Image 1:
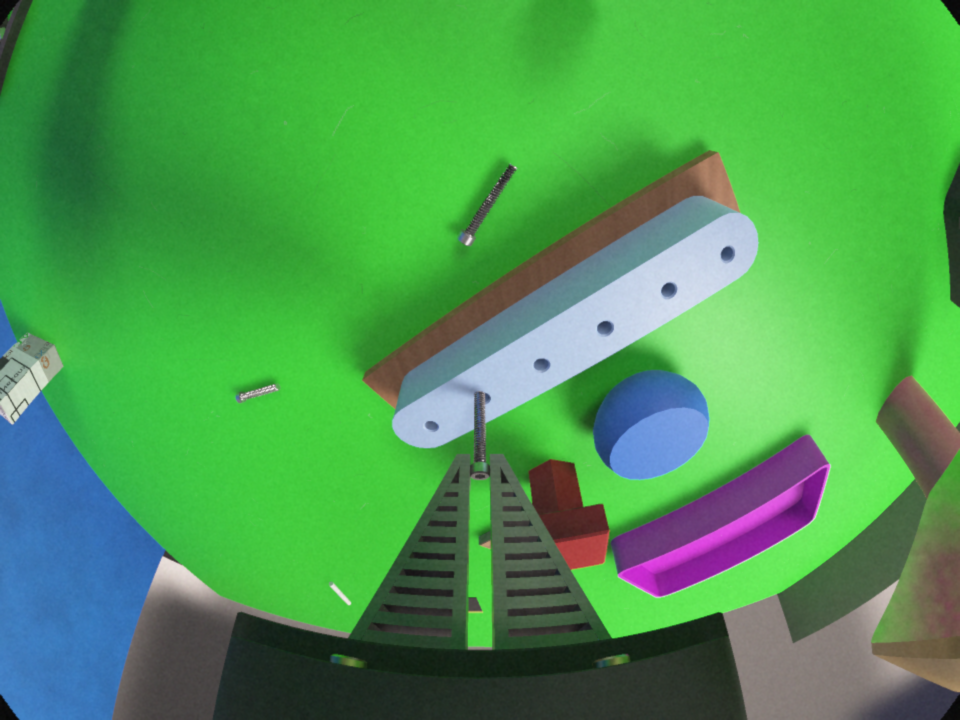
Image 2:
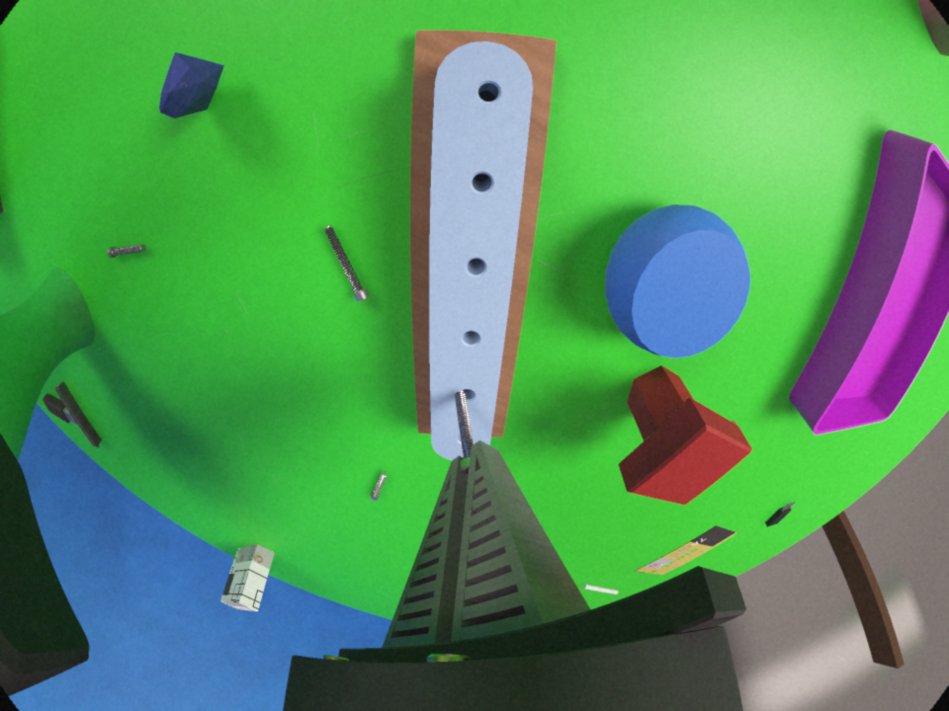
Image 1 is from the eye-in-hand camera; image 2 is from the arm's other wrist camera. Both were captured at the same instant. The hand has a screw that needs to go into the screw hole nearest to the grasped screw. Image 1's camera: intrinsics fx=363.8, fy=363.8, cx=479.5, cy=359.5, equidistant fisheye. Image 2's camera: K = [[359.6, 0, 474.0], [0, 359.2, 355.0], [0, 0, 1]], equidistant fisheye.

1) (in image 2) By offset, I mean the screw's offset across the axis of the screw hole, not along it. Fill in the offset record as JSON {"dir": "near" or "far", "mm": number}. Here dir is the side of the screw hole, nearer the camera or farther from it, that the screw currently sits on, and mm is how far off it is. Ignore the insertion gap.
{"dir": "near", "mm": 0.7}

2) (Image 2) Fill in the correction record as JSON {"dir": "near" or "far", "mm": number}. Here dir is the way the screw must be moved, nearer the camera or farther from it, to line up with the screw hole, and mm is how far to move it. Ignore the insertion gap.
{"dir": "far", "mm": 0.7}

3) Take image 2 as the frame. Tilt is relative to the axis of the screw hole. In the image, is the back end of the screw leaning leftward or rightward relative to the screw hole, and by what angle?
Rightward, 8.4°

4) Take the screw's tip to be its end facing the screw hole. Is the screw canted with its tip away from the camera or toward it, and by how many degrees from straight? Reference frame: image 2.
Tip toward the camera, 6.3°

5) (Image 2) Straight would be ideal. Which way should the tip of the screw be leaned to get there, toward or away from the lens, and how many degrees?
Away from the lens, 6.3°

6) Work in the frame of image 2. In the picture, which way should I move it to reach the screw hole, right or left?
right

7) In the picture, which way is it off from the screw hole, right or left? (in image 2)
left
